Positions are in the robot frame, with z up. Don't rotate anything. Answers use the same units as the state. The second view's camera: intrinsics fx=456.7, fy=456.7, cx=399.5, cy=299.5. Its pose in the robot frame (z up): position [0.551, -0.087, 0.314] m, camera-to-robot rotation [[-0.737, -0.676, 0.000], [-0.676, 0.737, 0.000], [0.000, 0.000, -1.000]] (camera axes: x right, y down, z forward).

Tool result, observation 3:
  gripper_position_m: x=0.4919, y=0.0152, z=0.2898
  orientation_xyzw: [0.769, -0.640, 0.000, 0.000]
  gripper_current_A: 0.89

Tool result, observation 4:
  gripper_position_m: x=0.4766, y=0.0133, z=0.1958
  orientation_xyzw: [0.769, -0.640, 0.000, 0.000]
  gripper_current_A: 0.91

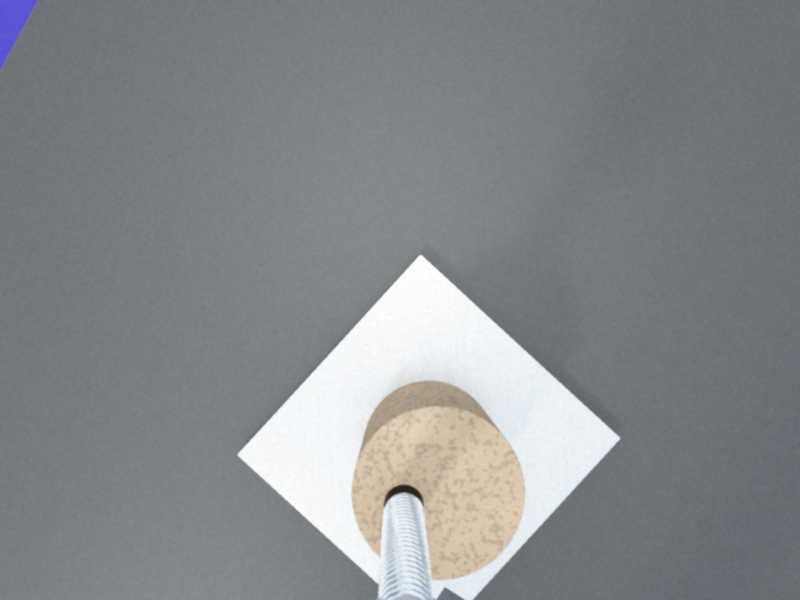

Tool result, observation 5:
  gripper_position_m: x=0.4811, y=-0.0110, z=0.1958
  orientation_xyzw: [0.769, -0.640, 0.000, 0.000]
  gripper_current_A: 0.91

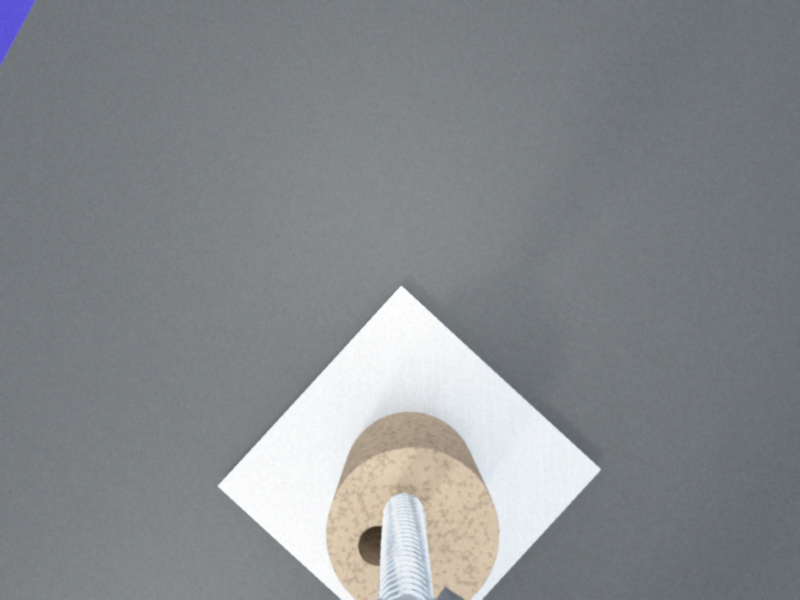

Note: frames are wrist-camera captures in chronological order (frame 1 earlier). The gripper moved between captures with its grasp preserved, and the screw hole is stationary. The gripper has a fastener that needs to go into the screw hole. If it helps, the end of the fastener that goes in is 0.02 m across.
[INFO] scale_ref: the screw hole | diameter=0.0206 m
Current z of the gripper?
0.1958 m
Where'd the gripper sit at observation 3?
x=0.4919, y=0.0152, z=0.2898
